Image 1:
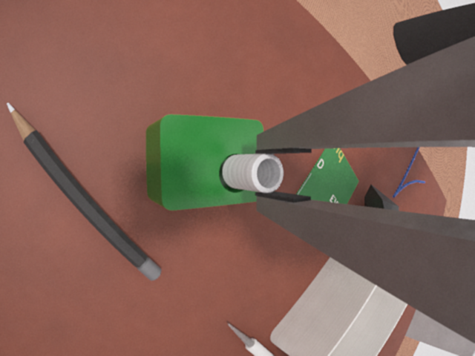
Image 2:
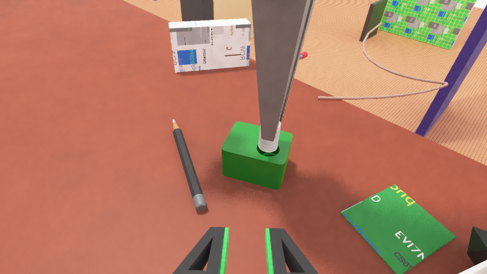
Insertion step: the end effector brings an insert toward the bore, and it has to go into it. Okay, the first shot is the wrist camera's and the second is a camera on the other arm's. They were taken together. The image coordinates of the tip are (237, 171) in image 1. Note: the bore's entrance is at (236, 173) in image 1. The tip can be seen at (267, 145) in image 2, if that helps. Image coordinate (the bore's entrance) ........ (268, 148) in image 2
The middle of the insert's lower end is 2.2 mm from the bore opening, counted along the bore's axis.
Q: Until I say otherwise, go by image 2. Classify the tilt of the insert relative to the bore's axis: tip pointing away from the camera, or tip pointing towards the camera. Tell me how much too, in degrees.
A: 0.0°

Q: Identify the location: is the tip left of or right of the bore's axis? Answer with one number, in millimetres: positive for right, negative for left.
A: -0.5
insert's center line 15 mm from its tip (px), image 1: (253, 172)
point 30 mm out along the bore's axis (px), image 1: (272, 175)
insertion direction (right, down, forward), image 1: [-0.52, -0.05, 0.85]
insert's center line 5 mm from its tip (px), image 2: (268, 141)
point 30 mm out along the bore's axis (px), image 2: (271, 122)
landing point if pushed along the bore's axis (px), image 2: (267, 147)
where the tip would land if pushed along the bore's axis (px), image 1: (235, 171)

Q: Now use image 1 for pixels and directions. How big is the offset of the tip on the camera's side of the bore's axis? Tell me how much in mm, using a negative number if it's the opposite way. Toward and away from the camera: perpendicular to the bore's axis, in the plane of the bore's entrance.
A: +0.8
